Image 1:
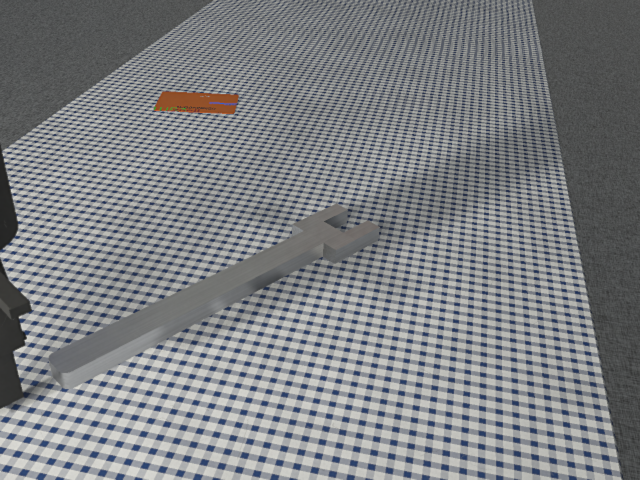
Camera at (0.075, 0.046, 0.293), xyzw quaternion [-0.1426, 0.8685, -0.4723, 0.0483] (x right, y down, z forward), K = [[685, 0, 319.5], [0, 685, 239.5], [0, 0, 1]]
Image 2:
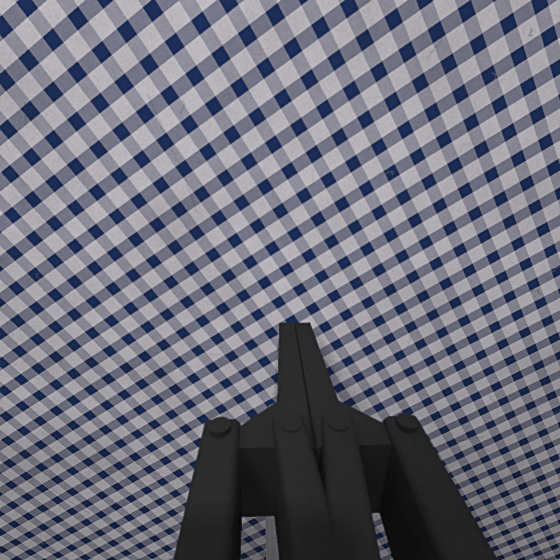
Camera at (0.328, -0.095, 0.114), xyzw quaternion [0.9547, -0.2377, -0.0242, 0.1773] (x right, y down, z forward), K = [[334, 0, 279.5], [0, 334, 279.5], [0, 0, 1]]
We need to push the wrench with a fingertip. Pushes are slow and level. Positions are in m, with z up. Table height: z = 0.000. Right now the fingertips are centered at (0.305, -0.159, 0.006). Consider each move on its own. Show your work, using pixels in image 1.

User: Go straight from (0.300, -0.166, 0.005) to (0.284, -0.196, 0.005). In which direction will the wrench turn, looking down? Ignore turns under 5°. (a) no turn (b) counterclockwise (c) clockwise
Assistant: Center of mass: (244, 278)
Path: (17, 395) to (74, 366)
Looking along the push, its line passes 0.001 m right of the center of mass.
That leaves almost no lever to turn it.
Answer: a

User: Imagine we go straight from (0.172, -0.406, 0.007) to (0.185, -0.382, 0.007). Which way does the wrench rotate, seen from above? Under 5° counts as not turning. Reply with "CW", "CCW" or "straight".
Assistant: Center of mass: (244, 278)
Path: (351, 223) to (327, 235)
The line of the push goes through the center of mass.
That leaves almost no lever to turn it.
Answer: straight

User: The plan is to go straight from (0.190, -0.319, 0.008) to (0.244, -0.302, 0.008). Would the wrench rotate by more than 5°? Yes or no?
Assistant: Center of mass: (244, 278)
Path: (295, 279) to (214, 276)
Looking along the push, its line passes 0.001 m left of the center of mass.
That leaves almost no lever to turn it.
Answer: No
